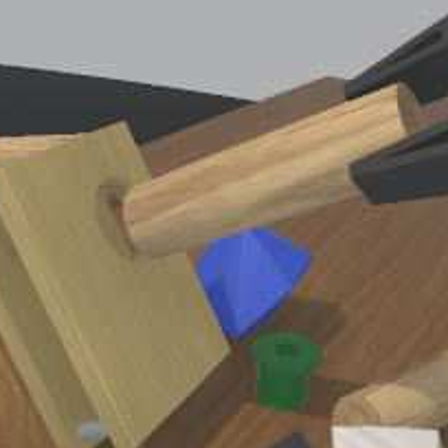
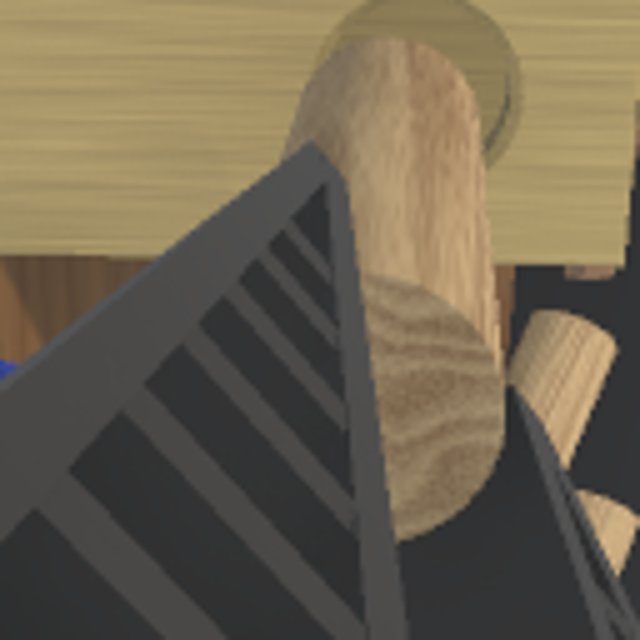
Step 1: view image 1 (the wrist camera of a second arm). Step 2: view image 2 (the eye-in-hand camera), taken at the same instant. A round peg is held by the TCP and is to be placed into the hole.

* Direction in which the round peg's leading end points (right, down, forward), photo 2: [0.03, -0.37, 0.93]
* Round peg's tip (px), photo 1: (148,222)
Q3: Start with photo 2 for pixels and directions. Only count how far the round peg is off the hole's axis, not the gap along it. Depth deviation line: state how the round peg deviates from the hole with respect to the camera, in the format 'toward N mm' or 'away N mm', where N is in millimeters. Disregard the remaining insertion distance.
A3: away 2.3 mm
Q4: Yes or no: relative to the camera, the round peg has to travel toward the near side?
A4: Yes
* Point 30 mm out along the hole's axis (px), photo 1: (211,182)
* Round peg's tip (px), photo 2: (387,128)
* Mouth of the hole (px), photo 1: (126,219)
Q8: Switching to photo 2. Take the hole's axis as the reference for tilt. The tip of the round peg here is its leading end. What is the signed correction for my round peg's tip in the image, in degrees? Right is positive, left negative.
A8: -2°
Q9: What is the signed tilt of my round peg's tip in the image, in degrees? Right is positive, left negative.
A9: 2°
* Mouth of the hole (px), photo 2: (416,96)
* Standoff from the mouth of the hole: 4.7 mm
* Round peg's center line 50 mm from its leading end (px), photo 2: (372,266)
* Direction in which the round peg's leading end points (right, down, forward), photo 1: [-0.74, 0.24, 0.63]
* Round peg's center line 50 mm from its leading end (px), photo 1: (300,167)
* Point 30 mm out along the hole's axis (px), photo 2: (422,172)
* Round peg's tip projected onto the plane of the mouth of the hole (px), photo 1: (136,227)
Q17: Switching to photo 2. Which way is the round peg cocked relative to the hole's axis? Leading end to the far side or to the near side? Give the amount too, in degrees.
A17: Far side, 2°
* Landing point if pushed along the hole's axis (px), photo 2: (387,117)
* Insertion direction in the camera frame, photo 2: [0.00, -0.40, 0.92]
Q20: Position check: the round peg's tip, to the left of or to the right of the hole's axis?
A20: Left
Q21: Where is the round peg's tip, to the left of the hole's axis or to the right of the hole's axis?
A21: Left
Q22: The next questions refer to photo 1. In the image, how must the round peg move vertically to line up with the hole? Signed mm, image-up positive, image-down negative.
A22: +3.2 mm
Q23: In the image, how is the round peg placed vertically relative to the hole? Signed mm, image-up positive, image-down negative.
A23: -3.2 mm
